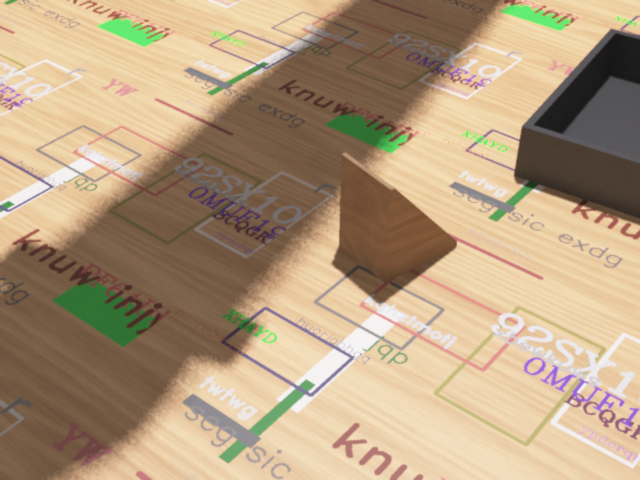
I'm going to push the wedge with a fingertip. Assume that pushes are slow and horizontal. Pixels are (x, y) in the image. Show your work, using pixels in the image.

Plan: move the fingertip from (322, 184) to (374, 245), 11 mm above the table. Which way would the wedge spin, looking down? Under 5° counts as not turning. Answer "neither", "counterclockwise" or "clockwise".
Center of mass: (389, 220)
Looking along the push, its line passes 10 mm right of the center of mass.
Pushing on the right turns it counterclockwise.
Answer: counterclockwise
